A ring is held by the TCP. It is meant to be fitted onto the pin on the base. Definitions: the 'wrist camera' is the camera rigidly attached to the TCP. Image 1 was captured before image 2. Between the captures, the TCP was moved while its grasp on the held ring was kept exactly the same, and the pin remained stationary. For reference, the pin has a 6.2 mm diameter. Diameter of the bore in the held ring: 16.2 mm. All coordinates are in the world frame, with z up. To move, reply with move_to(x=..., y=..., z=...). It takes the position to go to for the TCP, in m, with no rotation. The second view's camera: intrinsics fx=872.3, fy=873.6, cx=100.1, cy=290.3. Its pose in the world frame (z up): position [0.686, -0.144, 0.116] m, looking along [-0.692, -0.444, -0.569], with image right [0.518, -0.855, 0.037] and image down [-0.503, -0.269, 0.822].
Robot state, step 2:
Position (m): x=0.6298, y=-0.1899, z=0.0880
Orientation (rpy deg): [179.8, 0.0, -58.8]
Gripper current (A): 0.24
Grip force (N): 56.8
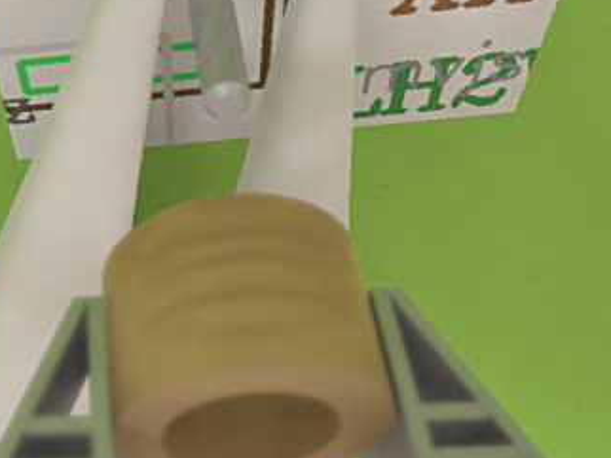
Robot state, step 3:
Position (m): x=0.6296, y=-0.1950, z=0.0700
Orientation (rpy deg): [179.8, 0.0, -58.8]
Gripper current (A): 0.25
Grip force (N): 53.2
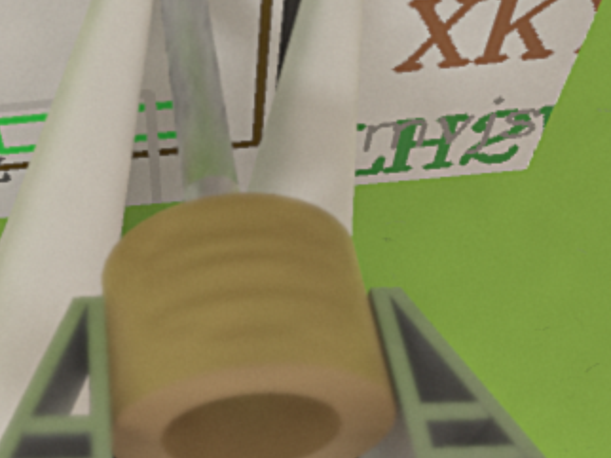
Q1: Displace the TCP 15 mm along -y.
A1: move_to(x=0.6296, y=-0.2100, z=0.0700)

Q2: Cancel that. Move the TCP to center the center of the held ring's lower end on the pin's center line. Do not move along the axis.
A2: move_to(x=0.6276, y=-0.1964, z=0.0700)
